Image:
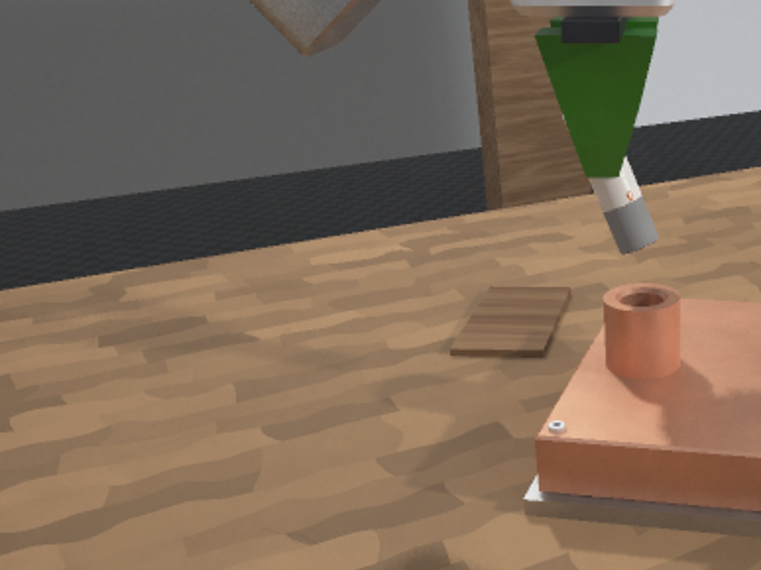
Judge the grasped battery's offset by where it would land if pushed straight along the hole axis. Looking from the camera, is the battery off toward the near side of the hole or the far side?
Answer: Far side
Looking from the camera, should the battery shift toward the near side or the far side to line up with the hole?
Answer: Near side
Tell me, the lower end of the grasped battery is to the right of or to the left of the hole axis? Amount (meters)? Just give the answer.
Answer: 0.0002 m left
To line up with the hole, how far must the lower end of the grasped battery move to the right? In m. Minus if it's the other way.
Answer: +0.0002
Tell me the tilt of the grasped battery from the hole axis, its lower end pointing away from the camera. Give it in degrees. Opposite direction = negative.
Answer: -9
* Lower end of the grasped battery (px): (640, 246)
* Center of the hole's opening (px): (641, 296)
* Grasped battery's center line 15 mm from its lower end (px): (622, 205)
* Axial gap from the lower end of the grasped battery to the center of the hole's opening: 0.0138 m
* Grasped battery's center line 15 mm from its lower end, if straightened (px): (639, 203)
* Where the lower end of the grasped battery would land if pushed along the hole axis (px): (640, 284)
